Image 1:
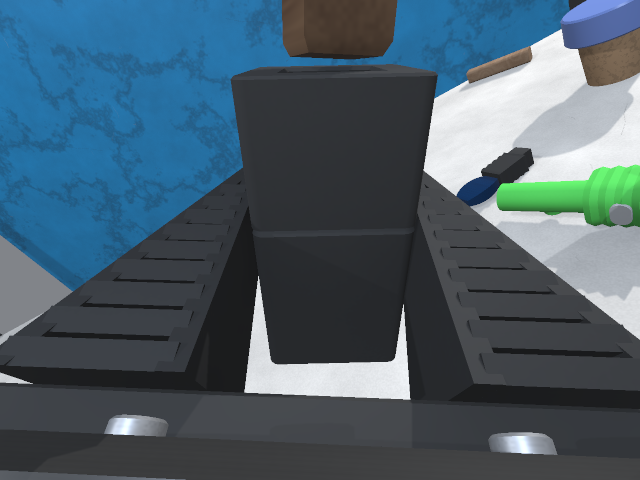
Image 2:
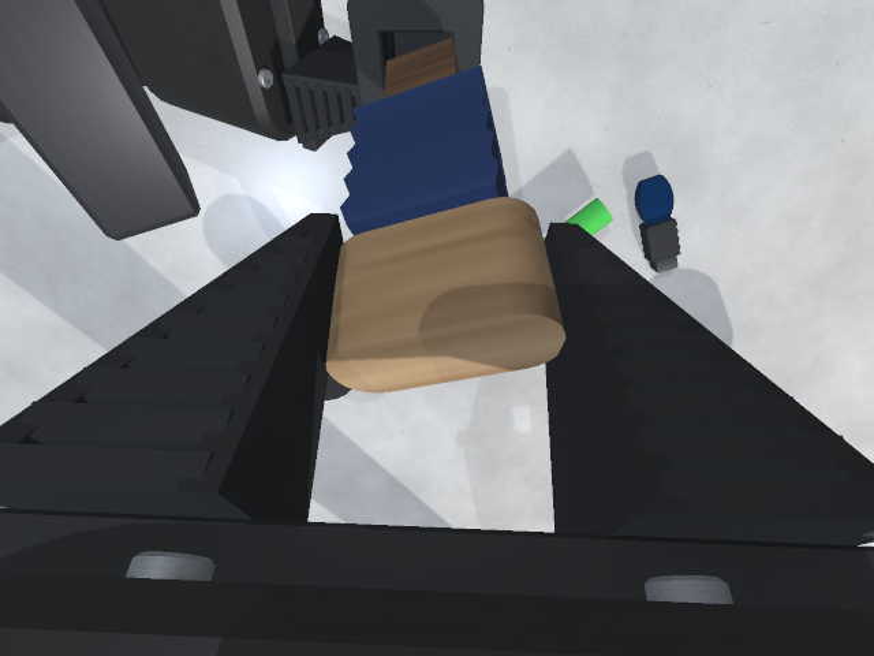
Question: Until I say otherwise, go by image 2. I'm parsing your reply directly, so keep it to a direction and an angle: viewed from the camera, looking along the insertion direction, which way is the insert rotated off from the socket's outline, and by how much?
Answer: counterclockwise 17°
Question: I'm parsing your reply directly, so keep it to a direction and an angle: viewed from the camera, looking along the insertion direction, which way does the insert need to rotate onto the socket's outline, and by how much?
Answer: clockwise 17°
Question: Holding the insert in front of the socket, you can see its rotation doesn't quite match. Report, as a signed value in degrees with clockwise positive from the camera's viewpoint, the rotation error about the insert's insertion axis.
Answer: -17 degrees
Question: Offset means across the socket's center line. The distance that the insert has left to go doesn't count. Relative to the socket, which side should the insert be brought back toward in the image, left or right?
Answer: Left
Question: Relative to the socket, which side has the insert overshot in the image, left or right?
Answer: Right
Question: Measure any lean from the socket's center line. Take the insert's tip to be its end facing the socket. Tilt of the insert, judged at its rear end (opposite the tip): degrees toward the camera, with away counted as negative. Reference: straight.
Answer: -2°
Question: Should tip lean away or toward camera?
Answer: away
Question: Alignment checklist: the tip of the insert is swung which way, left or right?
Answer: left
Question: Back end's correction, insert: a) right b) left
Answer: b
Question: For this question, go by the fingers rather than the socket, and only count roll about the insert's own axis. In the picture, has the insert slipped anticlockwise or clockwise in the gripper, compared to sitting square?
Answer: anticlockwise
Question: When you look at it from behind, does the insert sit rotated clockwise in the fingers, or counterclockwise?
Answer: counterclockwise
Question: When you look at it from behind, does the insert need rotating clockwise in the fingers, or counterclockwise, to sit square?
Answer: clockwise
